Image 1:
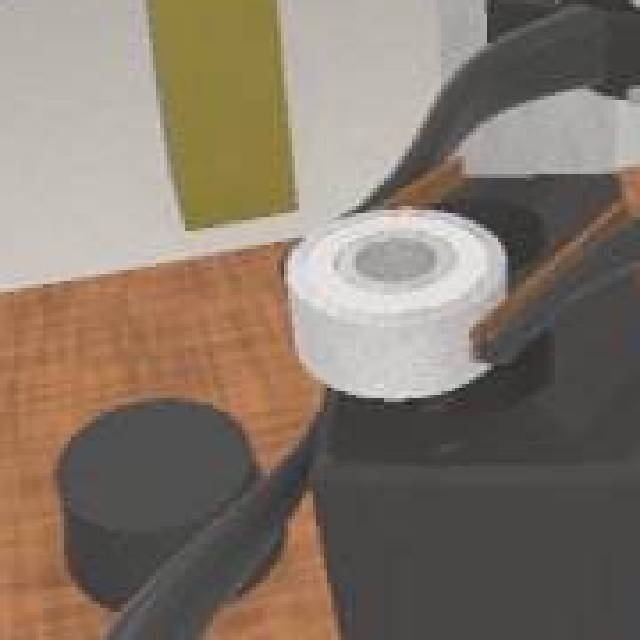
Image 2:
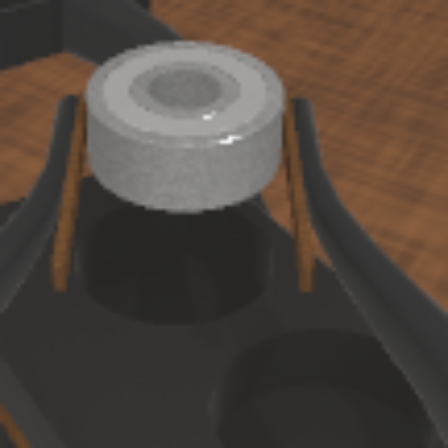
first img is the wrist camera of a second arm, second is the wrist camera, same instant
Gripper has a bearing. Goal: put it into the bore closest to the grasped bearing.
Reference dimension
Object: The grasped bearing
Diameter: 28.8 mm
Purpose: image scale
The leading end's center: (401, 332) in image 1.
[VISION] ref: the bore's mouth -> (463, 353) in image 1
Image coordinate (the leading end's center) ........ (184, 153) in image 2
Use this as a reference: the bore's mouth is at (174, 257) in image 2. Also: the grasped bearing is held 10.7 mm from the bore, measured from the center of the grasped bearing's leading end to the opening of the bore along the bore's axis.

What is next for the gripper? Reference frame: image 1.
Shift the bearing 8.6 mm right and 8.8 mm farther from the camera. Then guide it straight in.
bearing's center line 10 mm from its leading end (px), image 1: (396, 270)
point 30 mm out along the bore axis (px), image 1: (456, 174)
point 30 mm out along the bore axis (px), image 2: (175, 90)
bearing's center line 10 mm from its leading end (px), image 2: (184, 98)
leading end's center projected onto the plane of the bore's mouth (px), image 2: (183, 207)
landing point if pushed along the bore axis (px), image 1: (406, 393)
